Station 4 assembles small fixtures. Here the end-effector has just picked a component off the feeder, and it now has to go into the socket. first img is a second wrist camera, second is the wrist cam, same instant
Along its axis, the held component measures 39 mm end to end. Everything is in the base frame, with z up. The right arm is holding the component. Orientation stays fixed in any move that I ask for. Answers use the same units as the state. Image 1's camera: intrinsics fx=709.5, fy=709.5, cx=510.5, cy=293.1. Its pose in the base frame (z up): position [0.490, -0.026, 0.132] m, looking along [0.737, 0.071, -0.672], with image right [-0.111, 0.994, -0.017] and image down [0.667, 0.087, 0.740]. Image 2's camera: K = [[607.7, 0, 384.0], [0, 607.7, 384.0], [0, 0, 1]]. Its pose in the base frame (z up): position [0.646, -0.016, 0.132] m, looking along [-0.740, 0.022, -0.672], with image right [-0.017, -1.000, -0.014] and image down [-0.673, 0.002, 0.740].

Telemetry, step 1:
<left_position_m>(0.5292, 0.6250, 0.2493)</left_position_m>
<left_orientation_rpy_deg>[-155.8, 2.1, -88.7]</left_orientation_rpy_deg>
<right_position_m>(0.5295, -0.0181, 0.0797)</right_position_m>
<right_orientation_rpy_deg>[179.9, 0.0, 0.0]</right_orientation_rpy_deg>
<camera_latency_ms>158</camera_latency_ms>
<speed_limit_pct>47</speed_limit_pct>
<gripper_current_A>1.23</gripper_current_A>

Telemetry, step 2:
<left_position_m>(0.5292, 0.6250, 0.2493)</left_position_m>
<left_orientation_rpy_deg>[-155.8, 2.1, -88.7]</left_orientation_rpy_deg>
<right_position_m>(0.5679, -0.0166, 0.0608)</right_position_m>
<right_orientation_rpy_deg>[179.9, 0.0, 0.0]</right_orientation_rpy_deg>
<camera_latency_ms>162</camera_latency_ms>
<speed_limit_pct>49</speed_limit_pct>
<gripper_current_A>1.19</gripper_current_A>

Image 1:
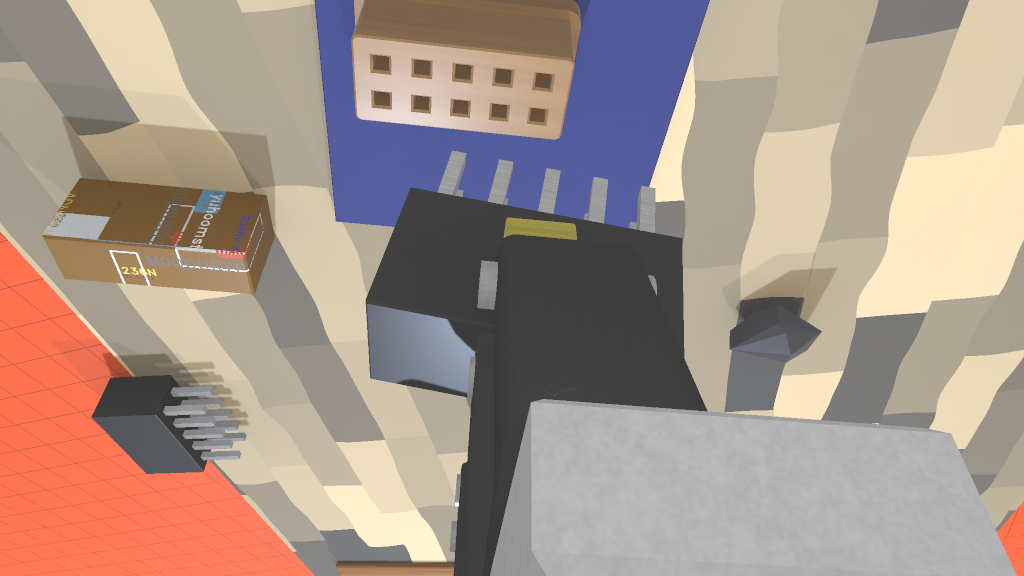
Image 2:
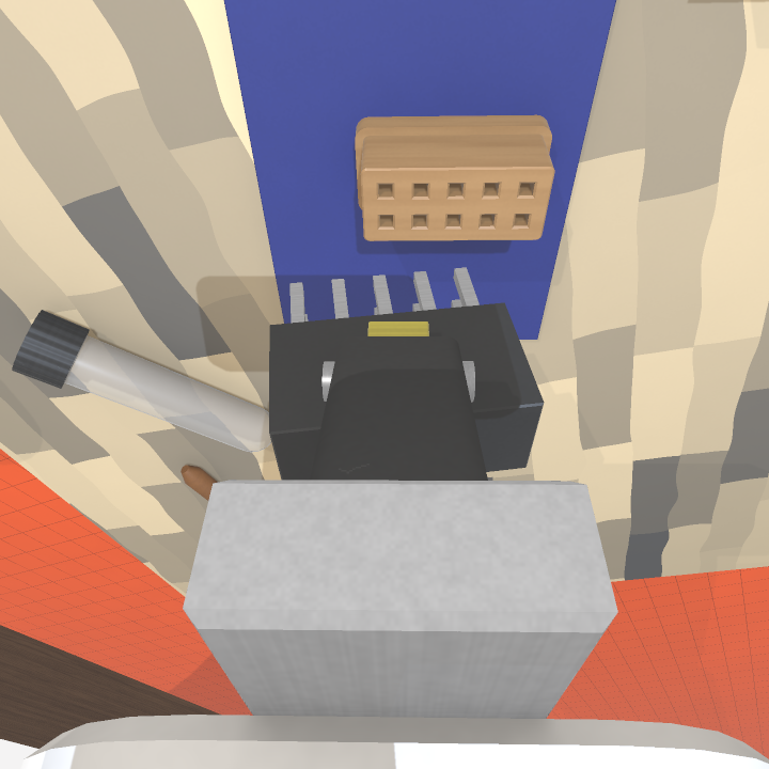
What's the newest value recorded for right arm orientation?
[179.9, 0.0, 0.0]
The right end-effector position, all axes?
(0.5679, -0.0166, 0.0608)
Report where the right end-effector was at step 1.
(0.5295, -0.0181, 0.0797)
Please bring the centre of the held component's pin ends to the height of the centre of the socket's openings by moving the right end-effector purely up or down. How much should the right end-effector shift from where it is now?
(0.0000, 0.0000, -0.0307)
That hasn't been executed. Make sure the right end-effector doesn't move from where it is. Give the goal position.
(0.5679, -0.0166, 0.0608)
